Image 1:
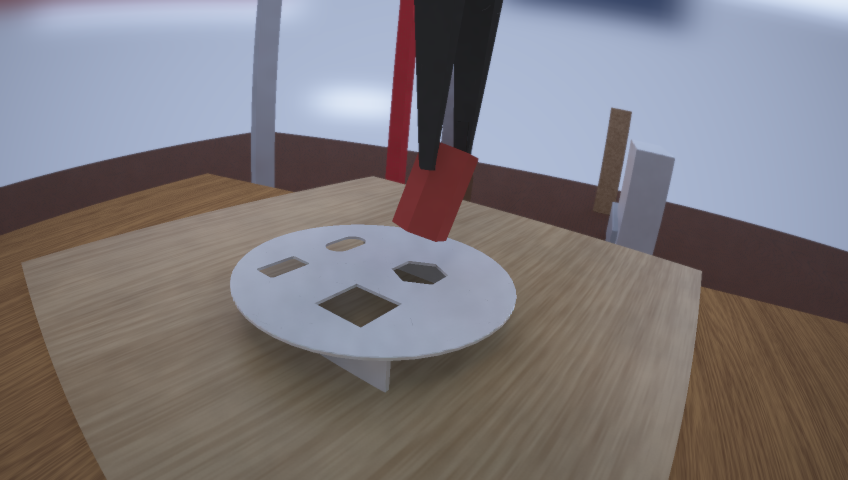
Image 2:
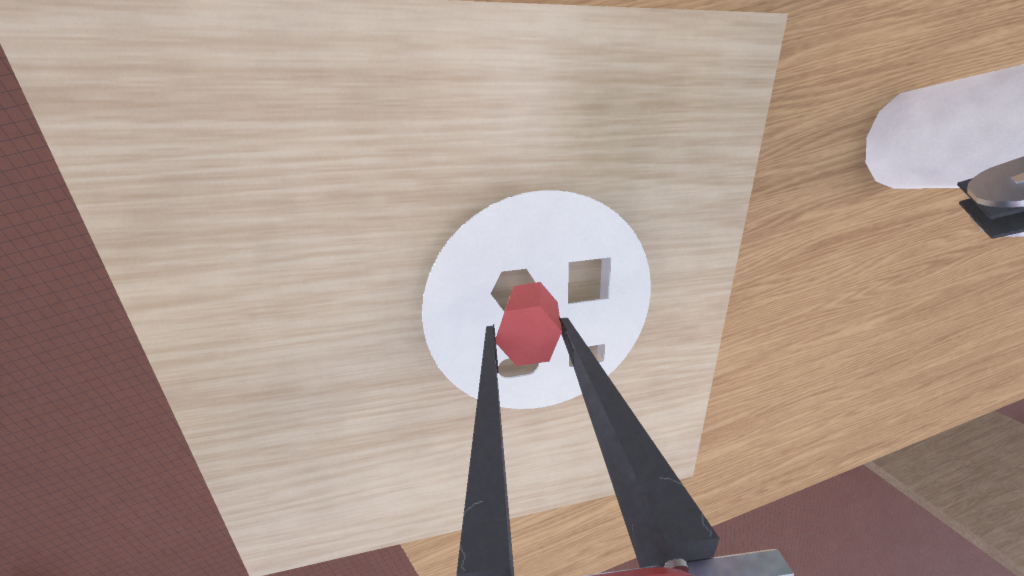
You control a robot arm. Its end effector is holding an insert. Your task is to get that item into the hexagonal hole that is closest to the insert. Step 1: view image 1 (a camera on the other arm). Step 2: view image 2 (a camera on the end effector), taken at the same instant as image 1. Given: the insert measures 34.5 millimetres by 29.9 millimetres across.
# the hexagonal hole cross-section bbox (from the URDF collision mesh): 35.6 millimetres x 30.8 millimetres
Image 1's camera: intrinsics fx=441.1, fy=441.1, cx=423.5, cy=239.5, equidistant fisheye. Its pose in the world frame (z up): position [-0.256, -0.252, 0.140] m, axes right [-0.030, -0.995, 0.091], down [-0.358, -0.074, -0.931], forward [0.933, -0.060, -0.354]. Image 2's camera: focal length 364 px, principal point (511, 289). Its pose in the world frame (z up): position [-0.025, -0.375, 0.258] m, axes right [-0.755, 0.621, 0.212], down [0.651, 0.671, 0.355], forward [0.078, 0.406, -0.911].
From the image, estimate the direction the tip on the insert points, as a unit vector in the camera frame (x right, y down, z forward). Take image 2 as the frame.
[0.08, -0.25, 0.97]

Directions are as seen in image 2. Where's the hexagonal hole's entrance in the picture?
(515, 290)

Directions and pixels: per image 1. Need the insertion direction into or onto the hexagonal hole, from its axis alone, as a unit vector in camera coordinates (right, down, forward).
[-0.09, 0.93, 0.35]

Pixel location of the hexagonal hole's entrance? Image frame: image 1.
(419, 272)

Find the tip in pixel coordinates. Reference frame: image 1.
(419, 231)

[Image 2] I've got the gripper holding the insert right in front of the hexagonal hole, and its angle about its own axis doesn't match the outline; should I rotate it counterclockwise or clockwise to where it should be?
Rotate it 7° clockwise.

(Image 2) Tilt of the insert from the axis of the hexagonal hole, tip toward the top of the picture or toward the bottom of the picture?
down

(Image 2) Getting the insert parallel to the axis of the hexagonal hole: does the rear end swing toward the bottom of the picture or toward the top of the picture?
down

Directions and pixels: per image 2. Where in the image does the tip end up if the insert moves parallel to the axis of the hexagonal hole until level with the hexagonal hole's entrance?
(520, 290)

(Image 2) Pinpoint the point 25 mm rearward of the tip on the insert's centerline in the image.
(529, 318)

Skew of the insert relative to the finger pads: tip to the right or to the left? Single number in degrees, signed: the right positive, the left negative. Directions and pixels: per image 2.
9

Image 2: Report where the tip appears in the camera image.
(531, 306)

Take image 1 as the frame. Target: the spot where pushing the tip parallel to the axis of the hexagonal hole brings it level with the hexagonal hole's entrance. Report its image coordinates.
(415, 273)

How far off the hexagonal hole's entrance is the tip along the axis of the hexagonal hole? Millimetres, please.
28.0 mm

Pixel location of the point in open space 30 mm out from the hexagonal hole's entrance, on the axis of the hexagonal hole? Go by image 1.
(424, 226)

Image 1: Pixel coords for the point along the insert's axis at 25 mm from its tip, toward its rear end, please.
(434, 192)

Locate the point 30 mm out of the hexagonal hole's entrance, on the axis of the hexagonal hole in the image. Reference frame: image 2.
(525, 307)

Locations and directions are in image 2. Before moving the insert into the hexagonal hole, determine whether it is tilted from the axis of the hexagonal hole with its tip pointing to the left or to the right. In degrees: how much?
17° right

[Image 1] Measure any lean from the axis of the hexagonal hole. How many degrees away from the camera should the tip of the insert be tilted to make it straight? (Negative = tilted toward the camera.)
10°
